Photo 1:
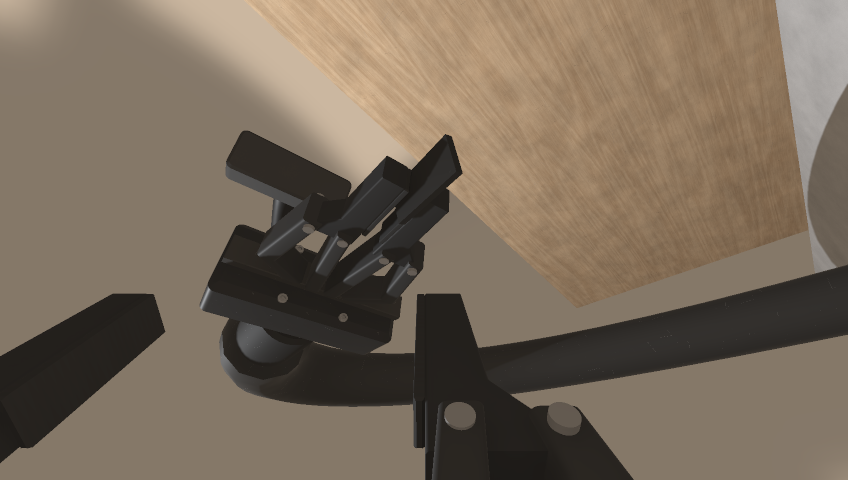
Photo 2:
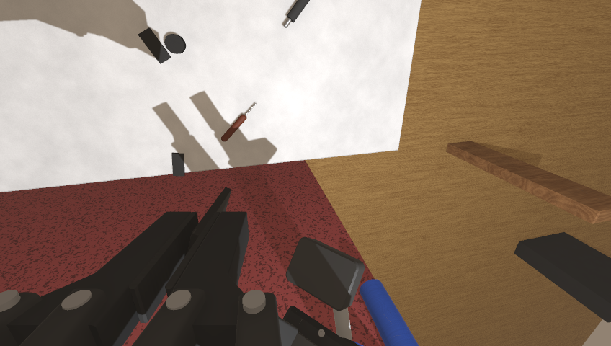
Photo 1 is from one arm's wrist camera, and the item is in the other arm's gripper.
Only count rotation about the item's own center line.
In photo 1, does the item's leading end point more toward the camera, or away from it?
Toward
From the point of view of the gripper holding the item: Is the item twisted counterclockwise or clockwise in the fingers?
Clockwise
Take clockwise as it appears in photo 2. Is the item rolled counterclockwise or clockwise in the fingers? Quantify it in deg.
Clockwise, 20°
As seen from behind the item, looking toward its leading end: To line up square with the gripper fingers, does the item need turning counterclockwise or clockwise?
Counterclockwise
